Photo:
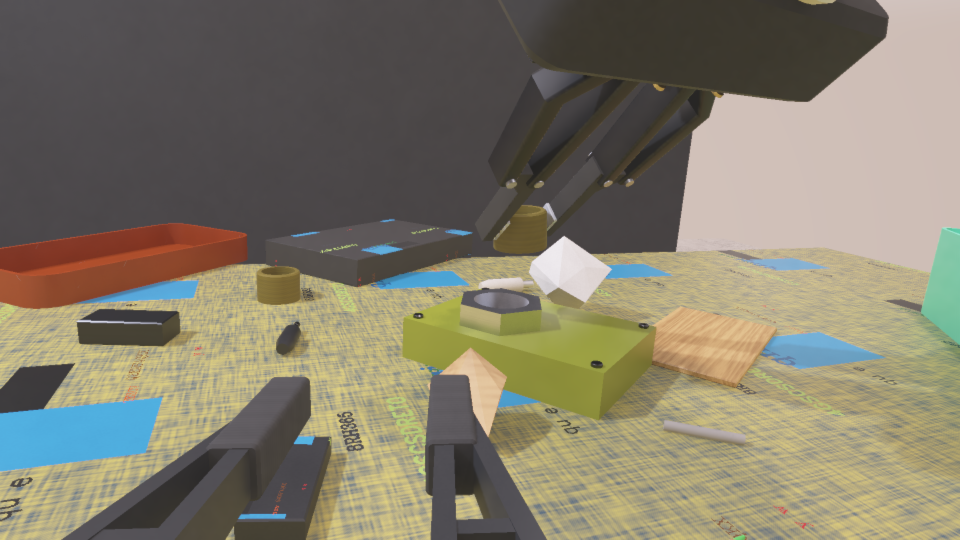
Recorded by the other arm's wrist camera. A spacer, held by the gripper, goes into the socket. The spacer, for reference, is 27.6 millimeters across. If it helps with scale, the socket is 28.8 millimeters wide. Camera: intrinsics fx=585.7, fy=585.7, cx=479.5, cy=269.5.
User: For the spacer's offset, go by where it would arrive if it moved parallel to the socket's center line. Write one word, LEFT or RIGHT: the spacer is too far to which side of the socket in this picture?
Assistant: RIGHT

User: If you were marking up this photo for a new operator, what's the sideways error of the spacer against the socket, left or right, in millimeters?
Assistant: Right, 8 mm

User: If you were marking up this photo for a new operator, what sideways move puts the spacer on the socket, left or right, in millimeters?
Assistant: Left, 8 mm

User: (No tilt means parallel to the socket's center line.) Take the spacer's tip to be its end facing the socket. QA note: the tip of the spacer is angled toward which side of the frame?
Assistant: Right

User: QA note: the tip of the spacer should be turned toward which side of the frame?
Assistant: Left

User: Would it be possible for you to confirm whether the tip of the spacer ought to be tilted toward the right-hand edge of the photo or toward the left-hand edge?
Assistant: It ought to be tilted toward the left-hand edge.

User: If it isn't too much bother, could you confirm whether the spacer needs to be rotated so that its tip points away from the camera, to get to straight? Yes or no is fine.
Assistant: No

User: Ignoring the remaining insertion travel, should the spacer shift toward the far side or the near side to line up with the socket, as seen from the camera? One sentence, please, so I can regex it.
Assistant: It should shift toward the near side.
